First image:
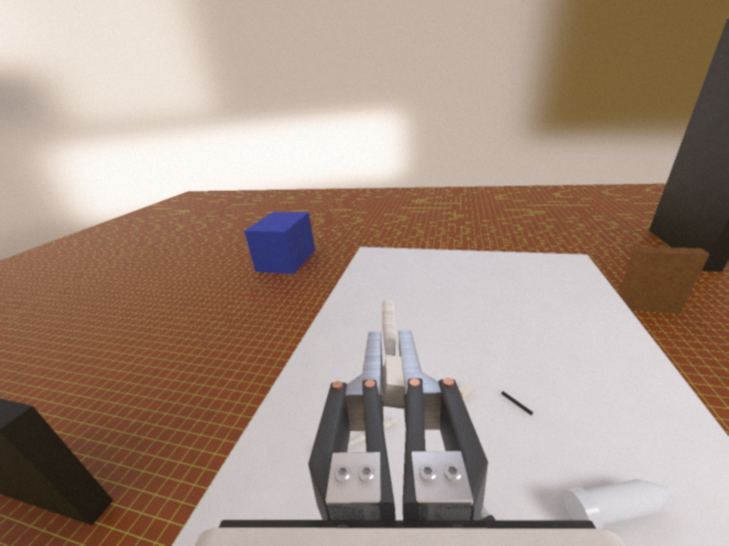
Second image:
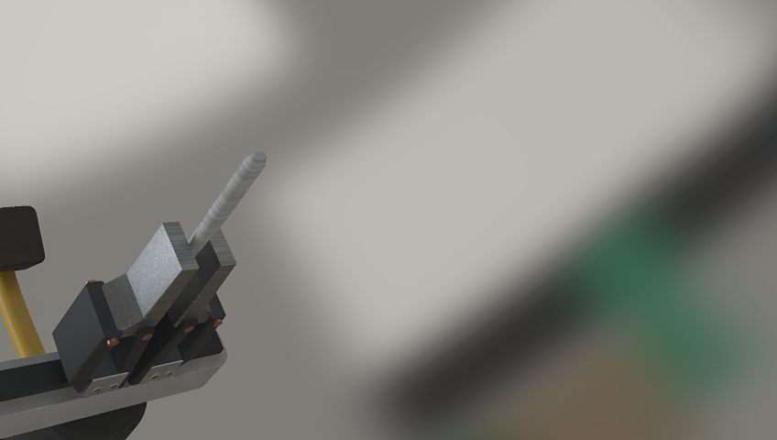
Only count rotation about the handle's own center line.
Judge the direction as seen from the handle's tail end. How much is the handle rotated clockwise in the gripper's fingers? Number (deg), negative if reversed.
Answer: 11.7
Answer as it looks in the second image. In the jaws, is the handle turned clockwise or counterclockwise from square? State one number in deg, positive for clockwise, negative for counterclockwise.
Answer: -11.7
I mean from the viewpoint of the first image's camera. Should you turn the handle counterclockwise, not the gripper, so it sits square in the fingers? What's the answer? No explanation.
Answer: Yes
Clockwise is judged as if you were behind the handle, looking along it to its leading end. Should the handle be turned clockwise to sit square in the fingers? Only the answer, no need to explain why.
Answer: No
